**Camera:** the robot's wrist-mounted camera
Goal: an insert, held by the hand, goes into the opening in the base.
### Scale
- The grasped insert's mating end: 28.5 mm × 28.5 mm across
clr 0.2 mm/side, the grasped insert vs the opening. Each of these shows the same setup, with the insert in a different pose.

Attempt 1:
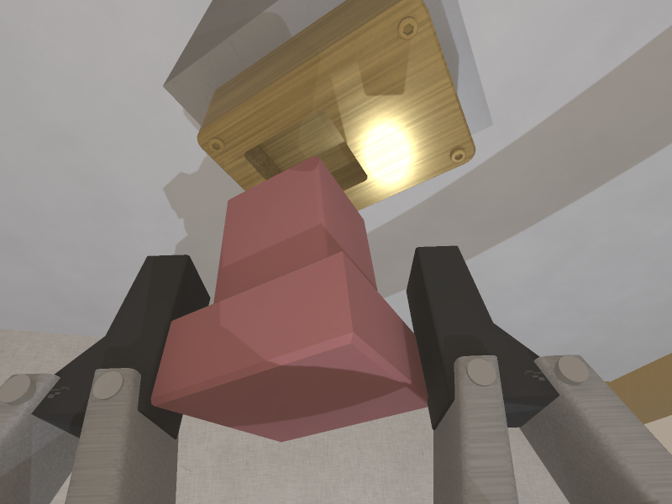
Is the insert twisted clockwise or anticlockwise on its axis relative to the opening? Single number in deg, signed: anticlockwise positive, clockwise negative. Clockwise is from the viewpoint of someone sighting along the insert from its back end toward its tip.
-2

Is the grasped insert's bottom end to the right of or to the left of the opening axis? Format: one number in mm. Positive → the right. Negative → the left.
-2.1

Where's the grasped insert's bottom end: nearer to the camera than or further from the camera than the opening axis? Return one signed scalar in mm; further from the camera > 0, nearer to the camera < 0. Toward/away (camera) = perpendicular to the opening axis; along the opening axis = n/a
1.0

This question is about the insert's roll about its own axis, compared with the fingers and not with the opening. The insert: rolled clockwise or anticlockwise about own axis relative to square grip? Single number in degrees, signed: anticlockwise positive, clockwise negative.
27

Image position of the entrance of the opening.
x=308, y=167

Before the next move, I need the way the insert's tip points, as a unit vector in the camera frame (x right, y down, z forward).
[-0.09, -0.77, 0.63]

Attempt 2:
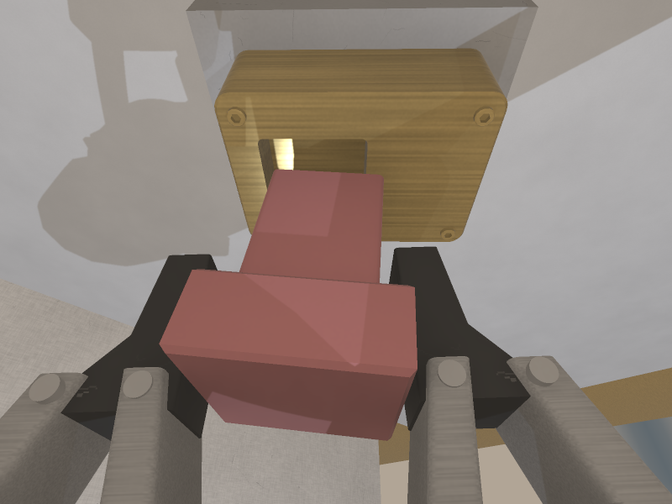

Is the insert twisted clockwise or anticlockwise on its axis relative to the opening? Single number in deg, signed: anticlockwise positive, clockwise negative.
0

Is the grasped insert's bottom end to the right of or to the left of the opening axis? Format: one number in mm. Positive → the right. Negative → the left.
4.7

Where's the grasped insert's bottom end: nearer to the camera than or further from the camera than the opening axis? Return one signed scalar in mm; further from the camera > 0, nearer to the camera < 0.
3.4

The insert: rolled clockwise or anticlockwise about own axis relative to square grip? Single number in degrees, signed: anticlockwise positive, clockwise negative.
0

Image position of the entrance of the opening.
x=315, y=183

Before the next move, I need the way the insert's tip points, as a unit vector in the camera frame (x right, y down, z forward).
[0.11, -0.77, 0.63]

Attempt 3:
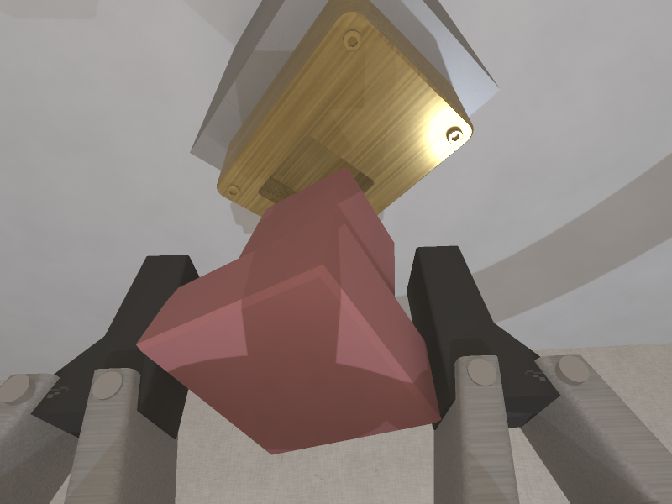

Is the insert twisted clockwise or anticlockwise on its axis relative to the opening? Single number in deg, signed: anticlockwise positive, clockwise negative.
-18

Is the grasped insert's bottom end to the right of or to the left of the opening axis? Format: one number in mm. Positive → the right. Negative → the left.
4.6

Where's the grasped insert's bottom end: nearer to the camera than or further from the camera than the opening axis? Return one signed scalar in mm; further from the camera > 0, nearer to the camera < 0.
-3.1

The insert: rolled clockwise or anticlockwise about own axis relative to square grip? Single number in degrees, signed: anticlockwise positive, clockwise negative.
31

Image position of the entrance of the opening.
x=315, y=187

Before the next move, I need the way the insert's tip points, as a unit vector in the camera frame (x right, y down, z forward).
[0.12, -0.58, 0.80]

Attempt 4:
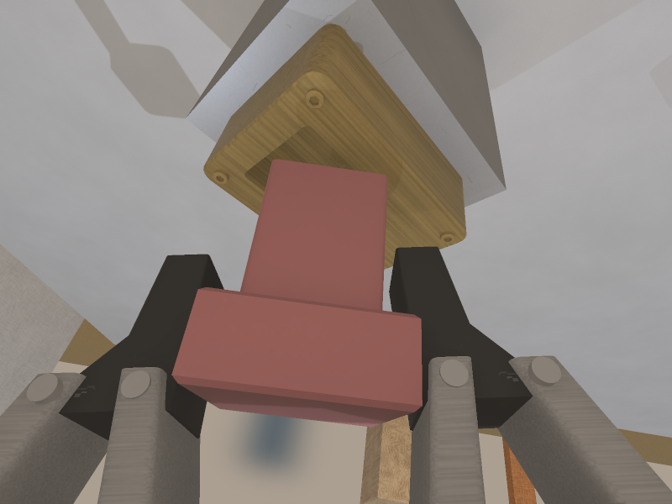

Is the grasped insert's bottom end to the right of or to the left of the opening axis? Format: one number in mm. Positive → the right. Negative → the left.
5.8

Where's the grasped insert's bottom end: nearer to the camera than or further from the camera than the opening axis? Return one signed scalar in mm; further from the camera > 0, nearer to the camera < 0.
-4.0

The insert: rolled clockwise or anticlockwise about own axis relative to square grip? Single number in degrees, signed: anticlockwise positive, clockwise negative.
-6

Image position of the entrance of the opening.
x=309, y=183

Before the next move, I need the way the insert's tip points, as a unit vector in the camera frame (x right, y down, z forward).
[0.10, -0.87, 0.49]

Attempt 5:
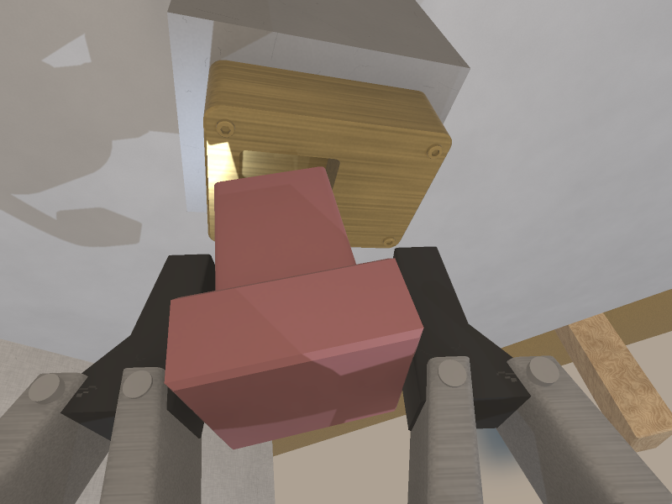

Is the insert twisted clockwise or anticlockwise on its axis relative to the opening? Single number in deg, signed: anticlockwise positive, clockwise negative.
14

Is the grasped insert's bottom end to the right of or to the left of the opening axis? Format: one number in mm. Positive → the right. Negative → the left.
-2.9

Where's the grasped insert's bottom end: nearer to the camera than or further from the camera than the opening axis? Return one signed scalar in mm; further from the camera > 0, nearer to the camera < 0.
-3.9

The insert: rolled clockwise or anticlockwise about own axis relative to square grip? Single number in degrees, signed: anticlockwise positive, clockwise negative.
0

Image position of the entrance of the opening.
x=285, y=193

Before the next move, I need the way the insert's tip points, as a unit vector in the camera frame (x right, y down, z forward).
[-0.22, -0.75, 0.63]

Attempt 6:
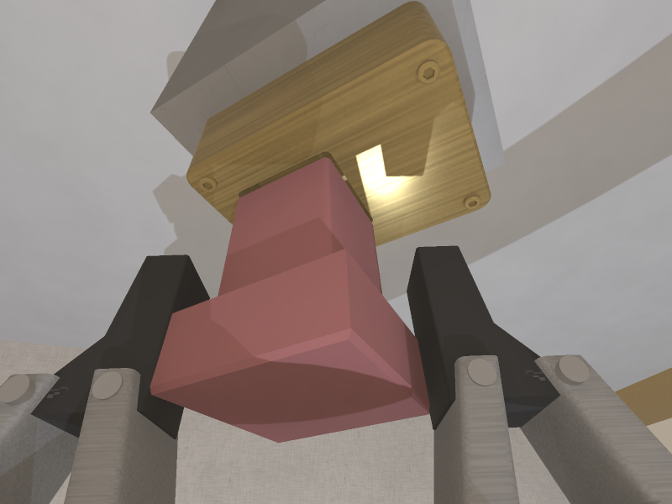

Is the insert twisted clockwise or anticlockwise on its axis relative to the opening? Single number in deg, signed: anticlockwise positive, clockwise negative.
0

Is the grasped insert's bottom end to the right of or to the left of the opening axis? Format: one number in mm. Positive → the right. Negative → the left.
0.0

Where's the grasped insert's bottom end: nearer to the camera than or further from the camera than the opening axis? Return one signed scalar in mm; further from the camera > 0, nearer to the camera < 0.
0.0

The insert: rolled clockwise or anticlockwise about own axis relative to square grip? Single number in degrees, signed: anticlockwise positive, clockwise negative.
27

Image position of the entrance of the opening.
x=308, y=208

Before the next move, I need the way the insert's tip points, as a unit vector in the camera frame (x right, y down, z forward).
[-0.03, -0.75, 0.66]

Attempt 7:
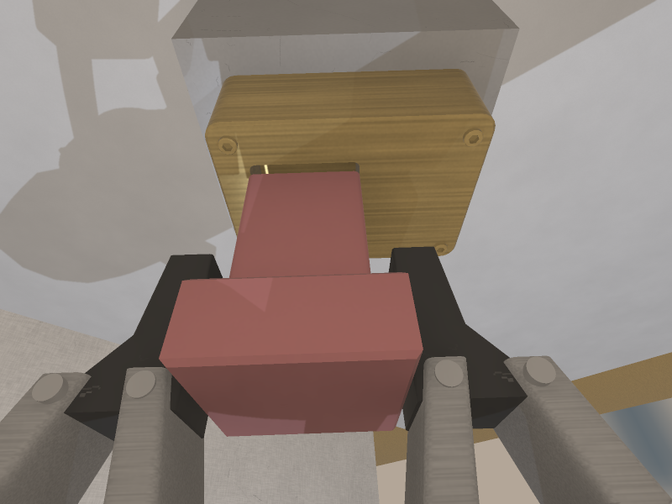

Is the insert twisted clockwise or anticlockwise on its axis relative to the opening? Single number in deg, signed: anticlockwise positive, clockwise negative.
0

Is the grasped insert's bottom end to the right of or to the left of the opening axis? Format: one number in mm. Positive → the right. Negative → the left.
0.0

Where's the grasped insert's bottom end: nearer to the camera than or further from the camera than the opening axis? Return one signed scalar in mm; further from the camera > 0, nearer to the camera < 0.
0.0

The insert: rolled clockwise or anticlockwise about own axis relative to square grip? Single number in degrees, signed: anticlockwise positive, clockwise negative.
0

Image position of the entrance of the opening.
x=308, y=205

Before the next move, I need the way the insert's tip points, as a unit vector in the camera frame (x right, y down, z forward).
[-0.03, -0.76, 0.65]

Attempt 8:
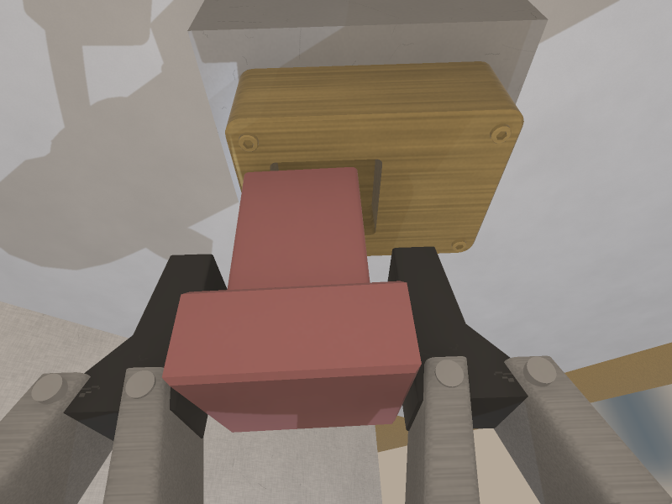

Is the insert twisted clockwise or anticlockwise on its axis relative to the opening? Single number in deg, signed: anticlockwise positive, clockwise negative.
1

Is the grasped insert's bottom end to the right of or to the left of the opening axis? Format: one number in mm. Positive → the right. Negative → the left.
-6.3

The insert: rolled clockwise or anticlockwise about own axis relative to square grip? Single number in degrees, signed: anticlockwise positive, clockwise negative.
1

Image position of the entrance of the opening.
x=327, y=202

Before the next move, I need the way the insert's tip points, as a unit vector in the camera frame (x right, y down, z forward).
[-0.04, -0.81, 0.59]
